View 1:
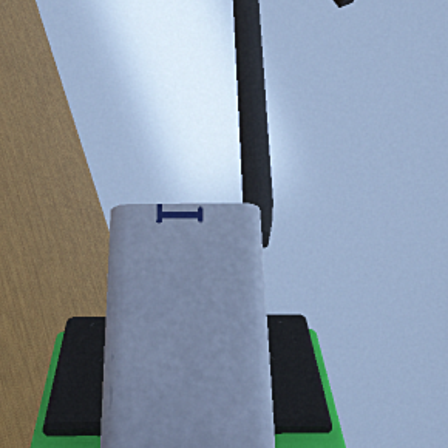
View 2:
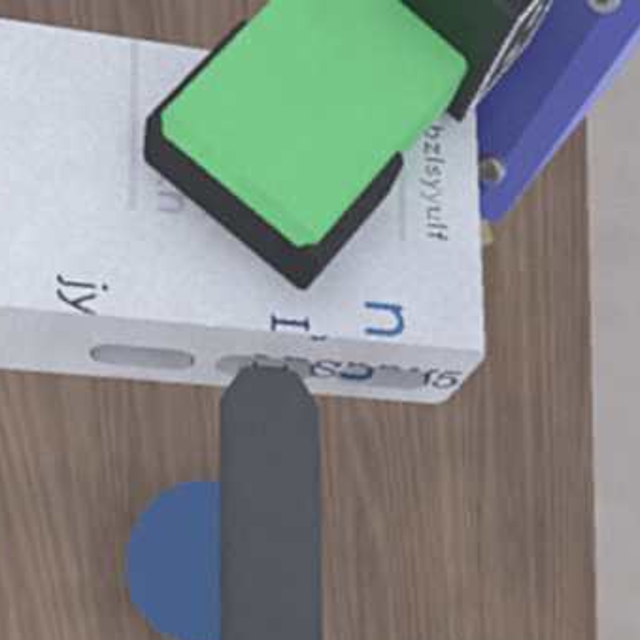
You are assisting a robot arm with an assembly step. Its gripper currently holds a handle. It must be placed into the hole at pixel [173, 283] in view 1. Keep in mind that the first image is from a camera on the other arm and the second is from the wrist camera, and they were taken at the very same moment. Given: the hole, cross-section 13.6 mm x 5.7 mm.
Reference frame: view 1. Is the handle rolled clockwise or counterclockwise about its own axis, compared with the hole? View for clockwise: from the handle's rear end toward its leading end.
Clockwise
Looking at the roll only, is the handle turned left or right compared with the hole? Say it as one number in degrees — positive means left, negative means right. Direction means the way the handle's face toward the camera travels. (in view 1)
+4
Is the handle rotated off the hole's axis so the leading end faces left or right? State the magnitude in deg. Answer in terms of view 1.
0 degrees
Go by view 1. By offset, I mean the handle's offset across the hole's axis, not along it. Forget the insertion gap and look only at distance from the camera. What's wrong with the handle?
Too far from the camera.
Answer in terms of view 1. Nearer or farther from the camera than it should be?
farther
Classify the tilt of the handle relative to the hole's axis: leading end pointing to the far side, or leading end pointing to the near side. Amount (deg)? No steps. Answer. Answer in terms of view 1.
0 degrees
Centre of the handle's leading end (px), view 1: (259, 239)
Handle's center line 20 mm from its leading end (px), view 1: (252, 119)
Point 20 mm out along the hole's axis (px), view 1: (173, 153)
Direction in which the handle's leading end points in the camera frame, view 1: [0.01, 0.87, -0.49]
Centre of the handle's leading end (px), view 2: (269, 373)
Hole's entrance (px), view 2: (266, 368)
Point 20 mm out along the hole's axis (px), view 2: (267, 512)
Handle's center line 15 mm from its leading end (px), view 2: (270, 495)
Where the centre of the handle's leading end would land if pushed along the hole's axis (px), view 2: (269, 319)
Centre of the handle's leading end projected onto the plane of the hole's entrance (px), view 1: (262, 286)
